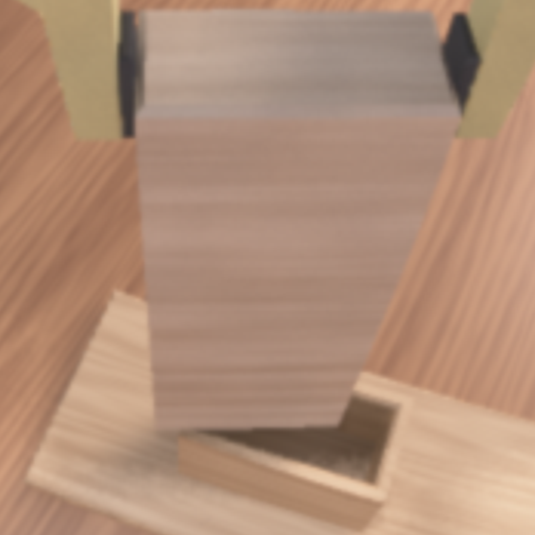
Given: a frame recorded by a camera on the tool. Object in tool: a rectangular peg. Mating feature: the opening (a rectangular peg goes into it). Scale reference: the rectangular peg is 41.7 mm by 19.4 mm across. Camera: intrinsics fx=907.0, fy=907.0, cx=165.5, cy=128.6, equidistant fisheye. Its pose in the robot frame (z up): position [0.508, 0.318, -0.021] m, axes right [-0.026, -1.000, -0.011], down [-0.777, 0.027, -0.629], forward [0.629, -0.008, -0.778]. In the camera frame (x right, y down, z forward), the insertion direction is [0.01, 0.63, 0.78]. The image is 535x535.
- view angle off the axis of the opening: 22 degrees
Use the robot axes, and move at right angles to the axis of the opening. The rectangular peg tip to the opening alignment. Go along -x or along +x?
-x
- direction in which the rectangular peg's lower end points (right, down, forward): [0.01, 0.63, 0.78]
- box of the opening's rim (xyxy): [197, 353, 397, 484]
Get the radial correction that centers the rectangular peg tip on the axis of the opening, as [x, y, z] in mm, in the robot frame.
[-7.4, -12.0, 0.0]
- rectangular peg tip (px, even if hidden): (245, 391)
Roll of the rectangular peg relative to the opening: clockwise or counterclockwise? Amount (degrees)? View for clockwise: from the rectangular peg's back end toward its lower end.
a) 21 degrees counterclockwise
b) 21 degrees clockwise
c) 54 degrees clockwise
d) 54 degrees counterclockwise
a
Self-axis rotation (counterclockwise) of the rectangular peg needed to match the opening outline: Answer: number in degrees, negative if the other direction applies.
-21
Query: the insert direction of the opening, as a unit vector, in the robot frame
[0.00, 0.00, -1.00]
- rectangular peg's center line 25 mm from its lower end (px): (252, 346)
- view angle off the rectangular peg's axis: 23 degrees
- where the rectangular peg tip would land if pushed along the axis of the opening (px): (245, 391)
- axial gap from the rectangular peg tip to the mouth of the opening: 0.2 mm
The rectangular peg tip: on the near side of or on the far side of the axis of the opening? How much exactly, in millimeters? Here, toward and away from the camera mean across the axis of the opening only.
3.4 mm to the far side
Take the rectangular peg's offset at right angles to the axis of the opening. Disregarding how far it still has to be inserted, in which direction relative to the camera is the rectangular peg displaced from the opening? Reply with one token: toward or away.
away
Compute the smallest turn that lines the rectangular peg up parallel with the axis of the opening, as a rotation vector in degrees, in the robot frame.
[0, 0, 0]
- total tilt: 0 degrees
